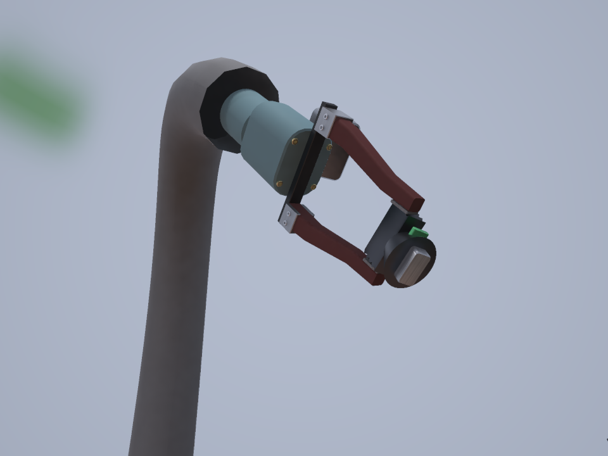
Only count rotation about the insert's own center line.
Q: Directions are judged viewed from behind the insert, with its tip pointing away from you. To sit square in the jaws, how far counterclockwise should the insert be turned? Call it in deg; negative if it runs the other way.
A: -6
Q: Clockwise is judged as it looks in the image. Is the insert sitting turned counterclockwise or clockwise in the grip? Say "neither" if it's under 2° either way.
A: Clockwise
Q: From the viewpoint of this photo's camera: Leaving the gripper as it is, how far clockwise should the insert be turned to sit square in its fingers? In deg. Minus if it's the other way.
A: -6
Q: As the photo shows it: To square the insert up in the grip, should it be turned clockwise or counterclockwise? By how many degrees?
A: Counterclockwise, 6°
